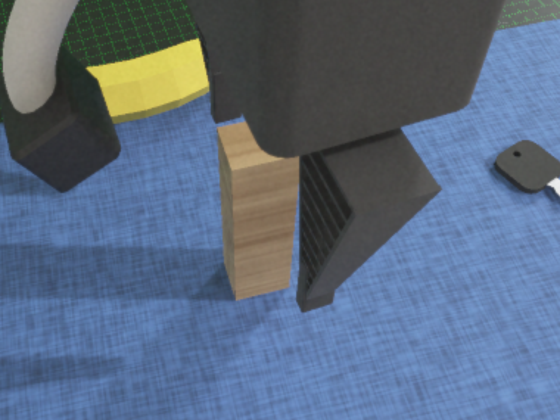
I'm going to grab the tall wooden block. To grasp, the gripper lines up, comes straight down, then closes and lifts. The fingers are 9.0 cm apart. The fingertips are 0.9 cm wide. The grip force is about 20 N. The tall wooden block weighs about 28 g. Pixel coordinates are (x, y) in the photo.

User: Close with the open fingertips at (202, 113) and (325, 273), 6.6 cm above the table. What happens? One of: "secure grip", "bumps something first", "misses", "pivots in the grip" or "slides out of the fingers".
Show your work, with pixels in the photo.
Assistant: Way in: clear.
The fingers overlap it by 2.6 cm from their tips.
Width at the pads: 2.3 cm
Once gripped, the pads press on it head-on.
Weight: about 28 g
Center of mass: (257, 216), 0.0 cm horizontally from the middle of where it's gripped
The pads can hold that.
Answer: secure grip
